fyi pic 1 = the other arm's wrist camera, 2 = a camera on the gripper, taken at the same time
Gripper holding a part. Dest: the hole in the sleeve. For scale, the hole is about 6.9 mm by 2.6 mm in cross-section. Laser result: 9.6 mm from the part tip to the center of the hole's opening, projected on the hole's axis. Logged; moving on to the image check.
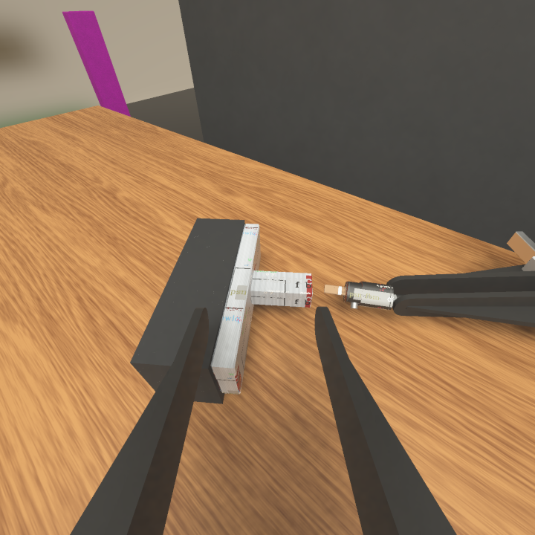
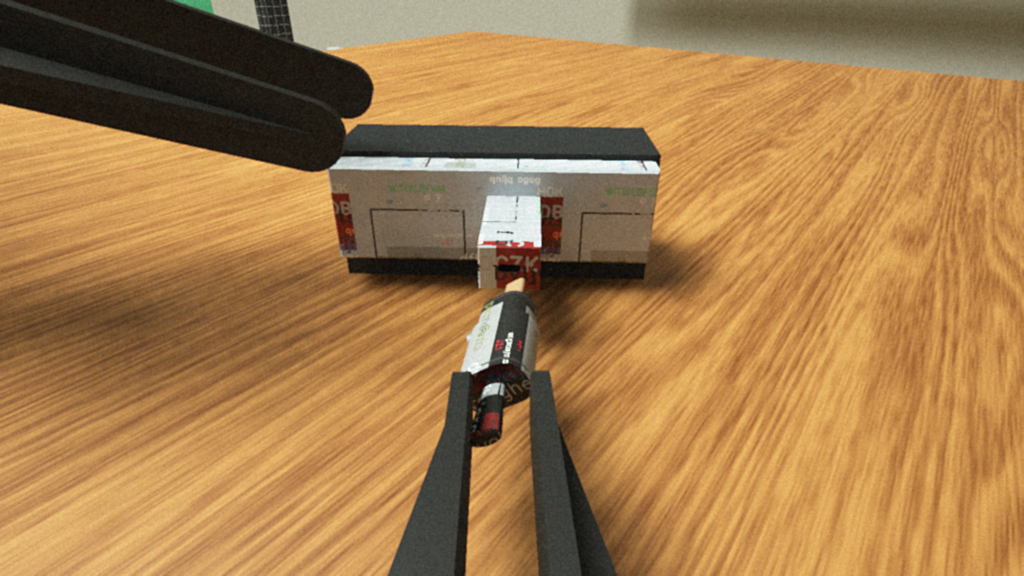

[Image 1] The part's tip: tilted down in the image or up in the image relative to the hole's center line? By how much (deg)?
up, 5.0°
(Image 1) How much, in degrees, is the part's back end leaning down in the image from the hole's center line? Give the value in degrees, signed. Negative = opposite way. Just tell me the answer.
5.0
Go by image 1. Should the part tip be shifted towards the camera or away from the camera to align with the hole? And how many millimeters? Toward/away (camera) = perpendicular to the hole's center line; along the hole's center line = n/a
towards, 1.5 mm
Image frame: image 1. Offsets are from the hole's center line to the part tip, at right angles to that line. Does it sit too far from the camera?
Yes.
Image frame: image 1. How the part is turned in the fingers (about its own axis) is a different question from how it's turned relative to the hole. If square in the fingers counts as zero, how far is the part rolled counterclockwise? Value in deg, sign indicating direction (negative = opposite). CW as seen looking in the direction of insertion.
32.2
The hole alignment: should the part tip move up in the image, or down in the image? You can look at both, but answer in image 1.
down
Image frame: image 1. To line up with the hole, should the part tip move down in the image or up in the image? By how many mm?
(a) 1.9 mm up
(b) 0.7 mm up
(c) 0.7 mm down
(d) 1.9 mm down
d
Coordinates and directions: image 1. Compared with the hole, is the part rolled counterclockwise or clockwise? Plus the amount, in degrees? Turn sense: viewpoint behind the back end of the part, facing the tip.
counterclockwise, 31.9°
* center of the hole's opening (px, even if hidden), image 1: (311, 290)
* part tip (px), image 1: (324, 288)
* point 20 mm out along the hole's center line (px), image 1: (339, 291)
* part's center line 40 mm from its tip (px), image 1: (380, 296)
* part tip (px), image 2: (515, 283)
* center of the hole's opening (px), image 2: (509, 268)
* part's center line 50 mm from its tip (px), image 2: (491, 400)
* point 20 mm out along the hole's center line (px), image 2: (506, 301)
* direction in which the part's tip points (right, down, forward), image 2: [0.11, -0.53, 0.84]
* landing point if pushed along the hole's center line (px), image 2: (516, 268)
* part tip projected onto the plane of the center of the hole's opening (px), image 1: (311, 287)
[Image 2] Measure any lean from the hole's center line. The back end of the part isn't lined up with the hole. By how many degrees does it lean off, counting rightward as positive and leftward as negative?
-4.5°
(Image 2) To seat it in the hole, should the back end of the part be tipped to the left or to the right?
right
